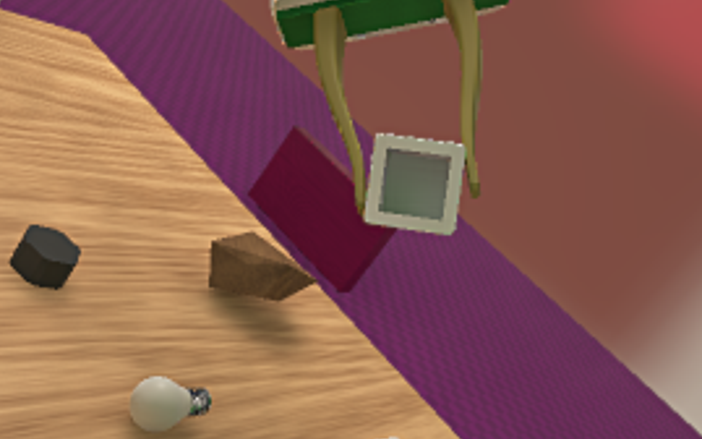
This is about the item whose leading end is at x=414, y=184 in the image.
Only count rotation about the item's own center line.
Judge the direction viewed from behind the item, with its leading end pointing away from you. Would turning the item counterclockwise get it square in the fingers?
No
